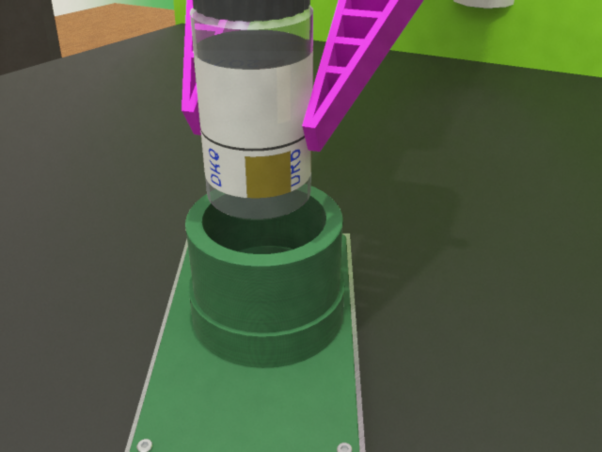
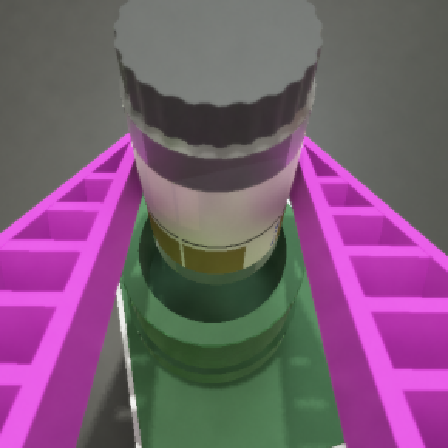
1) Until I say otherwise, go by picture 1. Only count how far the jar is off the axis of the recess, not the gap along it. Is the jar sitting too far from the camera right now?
No

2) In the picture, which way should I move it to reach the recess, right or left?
right
